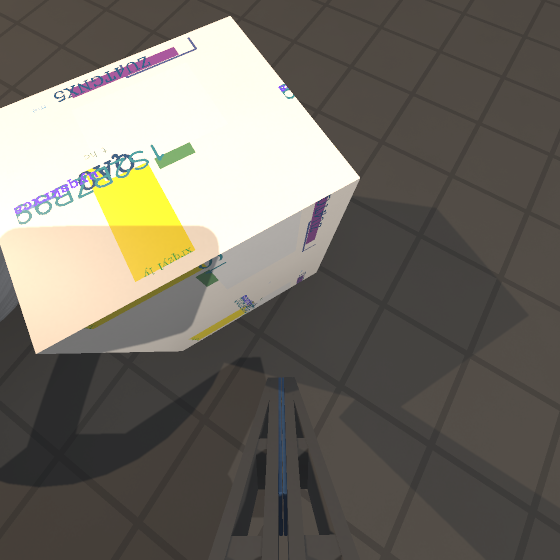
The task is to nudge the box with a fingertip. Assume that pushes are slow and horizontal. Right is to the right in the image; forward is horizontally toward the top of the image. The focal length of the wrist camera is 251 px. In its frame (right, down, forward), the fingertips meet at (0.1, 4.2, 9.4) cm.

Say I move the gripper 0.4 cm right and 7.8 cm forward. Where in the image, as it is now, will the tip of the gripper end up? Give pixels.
(289, 208)

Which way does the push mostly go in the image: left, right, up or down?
up

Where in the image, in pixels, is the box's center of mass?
(200, 224)

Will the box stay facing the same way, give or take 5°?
No
